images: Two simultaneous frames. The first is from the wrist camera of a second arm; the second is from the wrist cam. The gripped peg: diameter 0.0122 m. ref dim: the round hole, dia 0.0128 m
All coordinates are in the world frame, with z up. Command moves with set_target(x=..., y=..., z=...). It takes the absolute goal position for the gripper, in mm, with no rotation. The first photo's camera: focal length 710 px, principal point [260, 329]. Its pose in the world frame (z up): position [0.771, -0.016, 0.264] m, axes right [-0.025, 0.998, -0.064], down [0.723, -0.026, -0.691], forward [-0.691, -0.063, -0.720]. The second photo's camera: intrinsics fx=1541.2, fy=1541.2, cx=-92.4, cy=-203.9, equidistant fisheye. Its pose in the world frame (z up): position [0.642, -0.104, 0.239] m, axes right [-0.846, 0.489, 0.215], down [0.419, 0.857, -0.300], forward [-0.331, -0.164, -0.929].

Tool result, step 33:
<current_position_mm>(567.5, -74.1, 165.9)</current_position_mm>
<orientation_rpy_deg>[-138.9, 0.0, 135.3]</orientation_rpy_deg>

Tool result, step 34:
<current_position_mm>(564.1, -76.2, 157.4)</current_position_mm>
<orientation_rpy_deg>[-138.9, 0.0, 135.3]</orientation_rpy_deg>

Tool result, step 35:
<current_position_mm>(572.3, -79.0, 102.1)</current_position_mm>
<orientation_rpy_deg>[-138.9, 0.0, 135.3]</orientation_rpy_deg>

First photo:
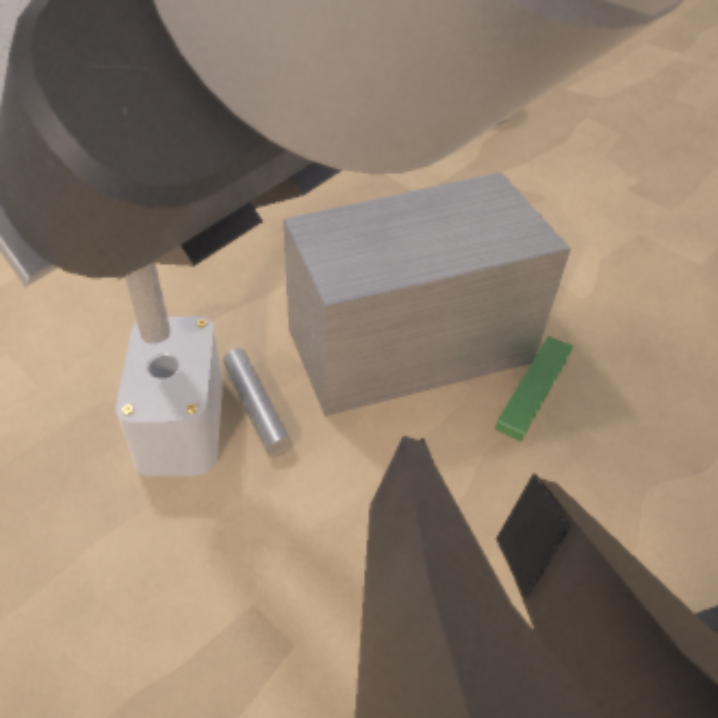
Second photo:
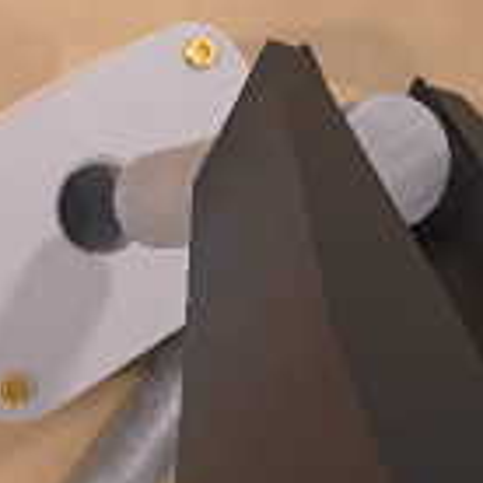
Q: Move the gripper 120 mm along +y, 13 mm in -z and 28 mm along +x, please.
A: set_target(x=600.3, y=41.0, z=89.1)
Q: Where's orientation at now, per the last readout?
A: [-138.9, 0.0, 135.3]
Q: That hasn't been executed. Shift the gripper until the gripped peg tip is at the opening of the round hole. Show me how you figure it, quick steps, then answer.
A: Now at (572.3, -79.0, 102.1)
Move by (0.1, -0.1, -20.1)
x: 572.3 + 0.1 = 572.4
y: -79.0 - 0.1 = -79.1
z: 102.1 - 20.1 = 82.0
Answer: set_target(x=572.4, y=-79.1, z=82.0)
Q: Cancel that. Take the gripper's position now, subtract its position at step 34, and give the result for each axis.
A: (8.2, -2.8, -55.3)
